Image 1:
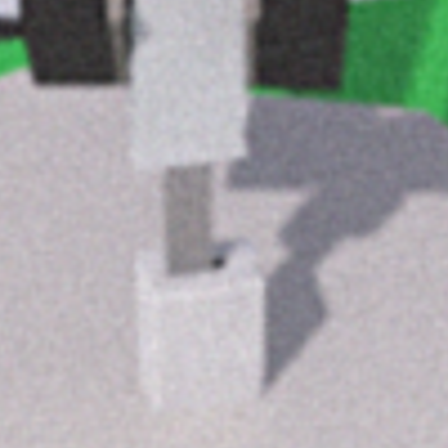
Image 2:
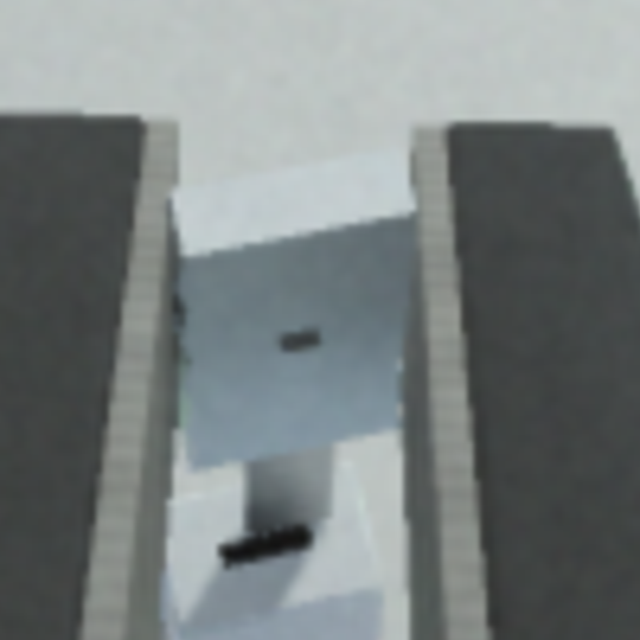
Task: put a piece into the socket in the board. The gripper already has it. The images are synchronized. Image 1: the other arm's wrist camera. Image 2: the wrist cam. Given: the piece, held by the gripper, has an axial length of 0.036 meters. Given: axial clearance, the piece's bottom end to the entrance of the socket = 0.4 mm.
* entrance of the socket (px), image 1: (200, 266)
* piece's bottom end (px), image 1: (189, 271)
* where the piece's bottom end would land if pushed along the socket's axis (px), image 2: (287, 521)
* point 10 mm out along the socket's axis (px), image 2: (264, 477)
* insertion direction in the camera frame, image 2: [-0.01, 0.51, 0.86]
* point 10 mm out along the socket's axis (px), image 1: (200, 178)
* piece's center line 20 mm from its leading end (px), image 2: (290, 363)
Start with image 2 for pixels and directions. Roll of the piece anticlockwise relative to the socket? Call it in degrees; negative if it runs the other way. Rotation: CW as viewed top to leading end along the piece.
-1
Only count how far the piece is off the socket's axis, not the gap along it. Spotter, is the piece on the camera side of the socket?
No
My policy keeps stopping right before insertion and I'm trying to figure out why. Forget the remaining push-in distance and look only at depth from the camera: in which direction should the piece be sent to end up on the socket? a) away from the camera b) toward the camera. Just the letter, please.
b
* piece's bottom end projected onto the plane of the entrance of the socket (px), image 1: (189, 274)
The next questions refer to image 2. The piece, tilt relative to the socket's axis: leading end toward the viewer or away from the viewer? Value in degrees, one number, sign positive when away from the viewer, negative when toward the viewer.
-1
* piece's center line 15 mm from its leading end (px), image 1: (187, 138)
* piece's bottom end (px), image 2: (287, 519)
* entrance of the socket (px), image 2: (266, 546)
